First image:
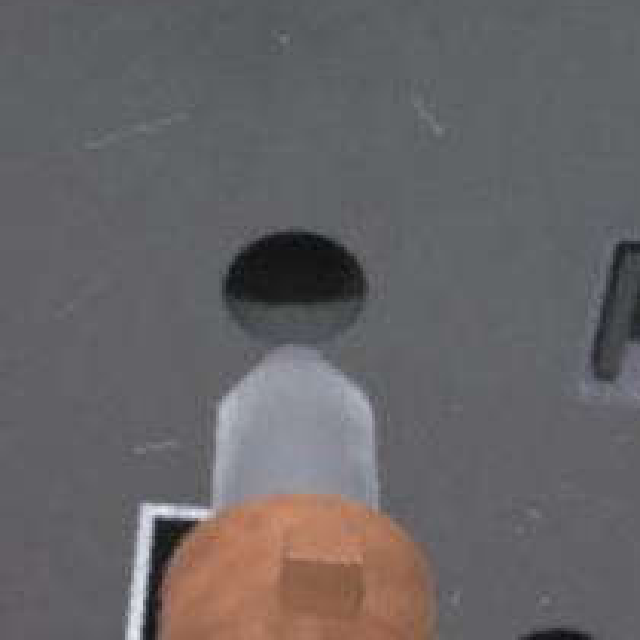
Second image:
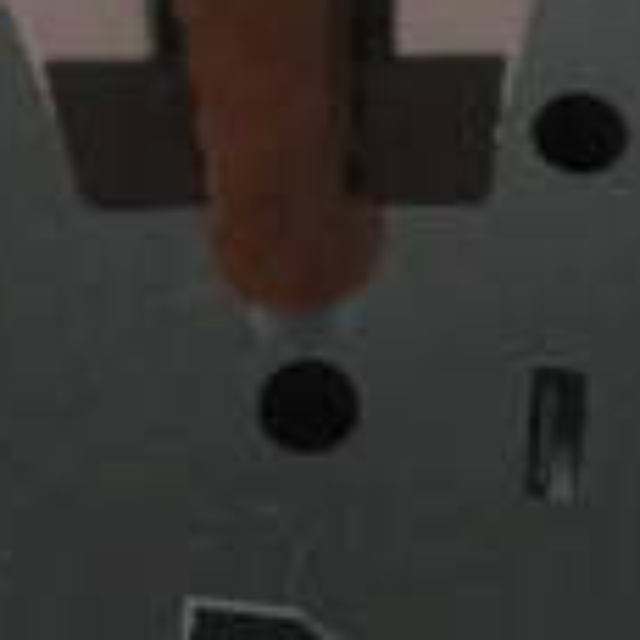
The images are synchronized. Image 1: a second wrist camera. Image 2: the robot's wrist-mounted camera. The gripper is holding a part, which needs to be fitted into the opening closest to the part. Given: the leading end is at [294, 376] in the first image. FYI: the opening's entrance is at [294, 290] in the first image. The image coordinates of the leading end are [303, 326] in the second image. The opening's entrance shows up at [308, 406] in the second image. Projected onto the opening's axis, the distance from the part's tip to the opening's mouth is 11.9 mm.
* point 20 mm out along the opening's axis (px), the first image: [297, 506]
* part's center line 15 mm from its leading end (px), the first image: [296, 560]
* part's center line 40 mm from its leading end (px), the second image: [283, 79]
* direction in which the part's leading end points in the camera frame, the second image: [0.00, 0.45, 0.89]
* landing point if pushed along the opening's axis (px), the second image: [307, 381]
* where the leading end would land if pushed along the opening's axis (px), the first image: [293, 258]
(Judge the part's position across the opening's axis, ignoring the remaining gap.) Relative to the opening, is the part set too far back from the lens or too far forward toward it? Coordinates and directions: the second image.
Too far back from the lens, 2.5 mm.
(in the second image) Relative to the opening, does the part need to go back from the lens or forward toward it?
Forward toward the lens, 2.5 mm.
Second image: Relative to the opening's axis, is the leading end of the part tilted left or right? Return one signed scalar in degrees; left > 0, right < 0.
0
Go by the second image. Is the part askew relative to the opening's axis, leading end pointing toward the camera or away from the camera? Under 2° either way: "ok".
ok
